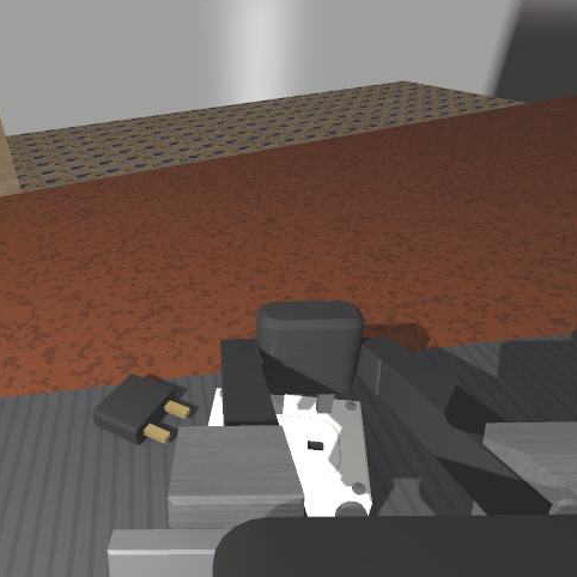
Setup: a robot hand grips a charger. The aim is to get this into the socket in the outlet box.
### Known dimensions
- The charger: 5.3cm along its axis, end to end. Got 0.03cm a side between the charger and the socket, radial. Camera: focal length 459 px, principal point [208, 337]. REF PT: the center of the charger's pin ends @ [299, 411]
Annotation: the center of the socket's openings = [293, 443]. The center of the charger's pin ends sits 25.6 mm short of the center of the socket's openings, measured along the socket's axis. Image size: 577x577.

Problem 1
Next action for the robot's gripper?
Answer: Tilt the charger's top 5° toward the camera, pivoting on its tip. Twist it 10° clockwise, as seen from its top. Move the charger 1.2 mm left and 2.7 mm away from the camera. Then guide it straight in.
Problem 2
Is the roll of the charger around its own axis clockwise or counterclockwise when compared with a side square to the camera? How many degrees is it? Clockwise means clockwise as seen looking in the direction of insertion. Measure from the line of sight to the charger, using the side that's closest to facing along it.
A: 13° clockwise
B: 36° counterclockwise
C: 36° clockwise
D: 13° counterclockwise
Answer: D
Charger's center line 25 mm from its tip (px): [304, 367]
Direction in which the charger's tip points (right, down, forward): [0.02, 0.84, 0.54]
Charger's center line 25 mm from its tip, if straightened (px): [304, 371]
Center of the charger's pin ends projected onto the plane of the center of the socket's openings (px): [294, 447]
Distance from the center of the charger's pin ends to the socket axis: 3.0 mm
